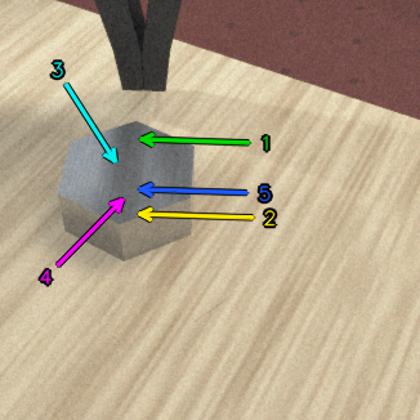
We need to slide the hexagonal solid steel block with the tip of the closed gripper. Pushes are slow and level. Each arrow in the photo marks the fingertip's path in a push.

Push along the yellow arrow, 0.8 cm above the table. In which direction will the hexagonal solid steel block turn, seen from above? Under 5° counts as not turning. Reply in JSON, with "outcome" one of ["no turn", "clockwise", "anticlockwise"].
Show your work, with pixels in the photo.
The push goes from (252, 217) to (140, 214).
In the photo, it goes mostly left.
The center of mass is at (130, 188).
The push's line passes below the center of mass.
Pushing left, below the center of mass, turns it clockwise.
Answer: {"outcome": "clockwise"}
